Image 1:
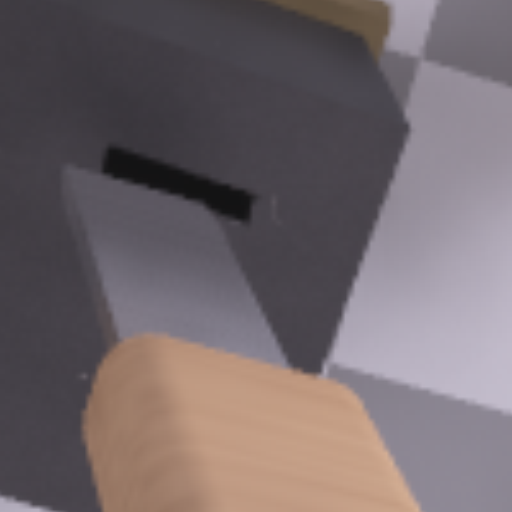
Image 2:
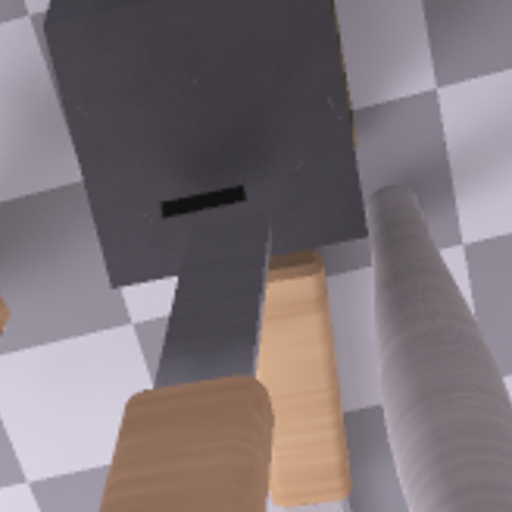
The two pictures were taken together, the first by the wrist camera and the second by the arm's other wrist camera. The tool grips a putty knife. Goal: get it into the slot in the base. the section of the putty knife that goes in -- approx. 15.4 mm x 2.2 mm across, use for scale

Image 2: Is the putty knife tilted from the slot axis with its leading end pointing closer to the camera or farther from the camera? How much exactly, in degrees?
Closer, 1°
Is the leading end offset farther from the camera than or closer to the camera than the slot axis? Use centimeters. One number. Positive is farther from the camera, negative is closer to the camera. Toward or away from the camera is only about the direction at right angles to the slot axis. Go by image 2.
0.0
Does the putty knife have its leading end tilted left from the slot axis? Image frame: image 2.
No
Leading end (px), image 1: (132, 188)
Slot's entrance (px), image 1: (178, 185)
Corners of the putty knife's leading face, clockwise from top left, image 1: (64, 163), (202, 203), (198, 213), (61, 174)
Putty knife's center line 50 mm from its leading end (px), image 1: (194, 345)
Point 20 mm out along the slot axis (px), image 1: (183, 233)
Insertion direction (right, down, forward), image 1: [-0.10, -0.43, 0.90]
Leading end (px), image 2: (232, 220)
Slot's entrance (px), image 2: (202, 202)
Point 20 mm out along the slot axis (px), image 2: (204, 244)
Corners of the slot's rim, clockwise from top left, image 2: (159, 204), (243, 186), (246, 201), (163, 218)
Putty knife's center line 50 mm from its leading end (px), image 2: (209, 351)
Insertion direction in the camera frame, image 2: [0.05, -0.52, 0.85]
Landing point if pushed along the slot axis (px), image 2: (230, 198)
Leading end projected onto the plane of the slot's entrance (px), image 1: (131, 165)
